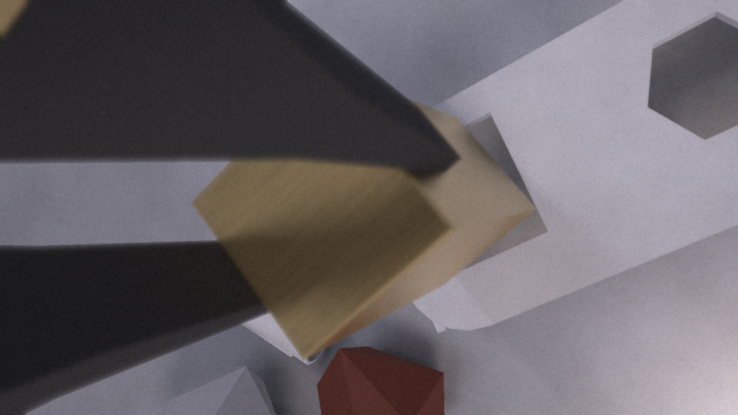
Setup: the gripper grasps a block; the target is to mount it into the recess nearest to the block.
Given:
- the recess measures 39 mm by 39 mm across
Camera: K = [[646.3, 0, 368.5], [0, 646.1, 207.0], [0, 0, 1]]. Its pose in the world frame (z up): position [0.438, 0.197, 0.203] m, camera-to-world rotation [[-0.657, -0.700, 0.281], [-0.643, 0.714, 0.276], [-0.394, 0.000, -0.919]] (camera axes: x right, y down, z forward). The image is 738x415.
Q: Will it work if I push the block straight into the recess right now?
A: No. Roll the block 15° clockwise, as seen from its tail end. Then slide it straight in.
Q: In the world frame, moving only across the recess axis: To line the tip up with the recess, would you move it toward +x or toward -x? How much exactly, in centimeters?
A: 0.06 cm +x
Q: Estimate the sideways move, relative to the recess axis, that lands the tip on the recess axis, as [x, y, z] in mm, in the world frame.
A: [0.6, -0.2, 0.0]
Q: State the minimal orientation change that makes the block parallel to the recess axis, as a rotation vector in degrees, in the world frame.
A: [1, 2, 0]
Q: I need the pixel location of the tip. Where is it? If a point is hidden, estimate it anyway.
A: (451, 201)
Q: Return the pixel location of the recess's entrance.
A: (459, 199)
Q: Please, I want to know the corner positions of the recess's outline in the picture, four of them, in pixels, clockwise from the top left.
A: (379, 171), (489, 112), (548, 231), (430, 284)
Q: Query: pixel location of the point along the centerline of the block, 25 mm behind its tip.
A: (425, 204)
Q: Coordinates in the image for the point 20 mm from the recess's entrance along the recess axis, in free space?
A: (440, 199)
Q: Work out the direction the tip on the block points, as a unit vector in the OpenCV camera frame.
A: [0.38, -0.03, 0.93]
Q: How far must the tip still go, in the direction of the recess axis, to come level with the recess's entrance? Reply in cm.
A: 1.04 cm
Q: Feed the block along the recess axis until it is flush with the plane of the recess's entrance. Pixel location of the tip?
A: (460, 201)
